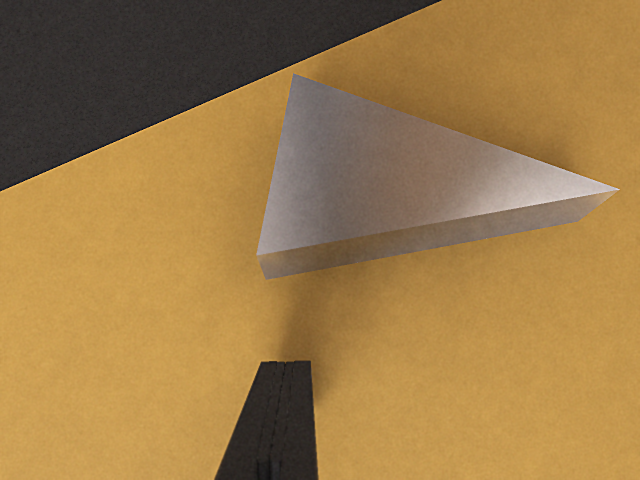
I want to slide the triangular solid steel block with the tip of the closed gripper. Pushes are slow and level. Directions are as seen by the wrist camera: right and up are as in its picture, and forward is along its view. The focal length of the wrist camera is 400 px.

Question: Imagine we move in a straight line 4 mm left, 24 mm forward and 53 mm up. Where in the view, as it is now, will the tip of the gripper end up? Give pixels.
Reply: [279, 218]

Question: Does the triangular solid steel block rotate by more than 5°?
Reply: Yes.
